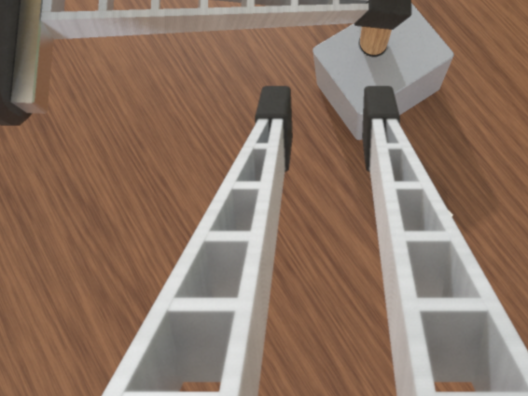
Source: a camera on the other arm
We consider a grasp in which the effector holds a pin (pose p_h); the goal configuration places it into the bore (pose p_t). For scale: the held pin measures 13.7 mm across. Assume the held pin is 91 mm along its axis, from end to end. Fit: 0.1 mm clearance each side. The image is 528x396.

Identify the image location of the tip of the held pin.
(373, 41)
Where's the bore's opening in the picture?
(373, 43)
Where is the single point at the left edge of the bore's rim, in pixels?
(359, 42)
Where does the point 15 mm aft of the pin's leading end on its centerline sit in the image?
(376, 31)
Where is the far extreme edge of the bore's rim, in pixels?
(375, 31)
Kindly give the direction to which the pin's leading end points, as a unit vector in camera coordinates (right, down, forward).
[0.02, 0.16, 0.99]
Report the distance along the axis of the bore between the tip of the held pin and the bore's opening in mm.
2 mm
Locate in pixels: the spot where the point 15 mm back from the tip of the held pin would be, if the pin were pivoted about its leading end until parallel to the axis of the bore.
(375, 25)
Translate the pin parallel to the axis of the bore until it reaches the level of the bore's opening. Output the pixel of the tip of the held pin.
(373, 43)
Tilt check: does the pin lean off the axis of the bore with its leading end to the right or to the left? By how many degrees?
left, 2.0°
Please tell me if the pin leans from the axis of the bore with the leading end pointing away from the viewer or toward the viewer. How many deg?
away, 10.9°
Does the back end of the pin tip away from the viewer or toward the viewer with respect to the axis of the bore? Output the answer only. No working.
toward
